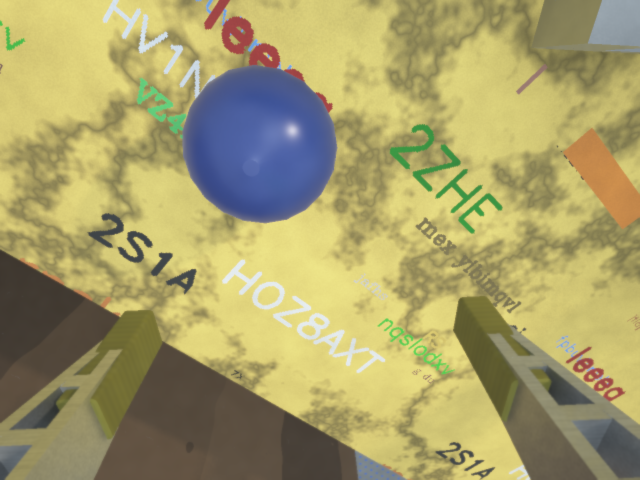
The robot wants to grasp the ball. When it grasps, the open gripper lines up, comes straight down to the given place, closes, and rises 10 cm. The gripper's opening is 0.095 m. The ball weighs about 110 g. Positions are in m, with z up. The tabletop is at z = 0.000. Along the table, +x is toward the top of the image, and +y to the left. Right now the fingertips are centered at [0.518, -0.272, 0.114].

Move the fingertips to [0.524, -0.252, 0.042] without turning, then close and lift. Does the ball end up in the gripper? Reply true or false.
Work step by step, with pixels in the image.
Open fingertips: [172, 220] and [364, 213]
Their height above the table: 0.042 m
Way in: clear.
The fingers overlap it by 0.016 m from their tips.
They meet a corner or a slope.
That's too steep for friction to hold.
Answer: false

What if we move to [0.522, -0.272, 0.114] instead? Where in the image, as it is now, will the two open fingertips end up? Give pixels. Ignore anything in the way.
[156, 316] and [457, 304]

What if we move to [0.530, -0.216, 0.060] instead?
[70, 224] and [288, 216]
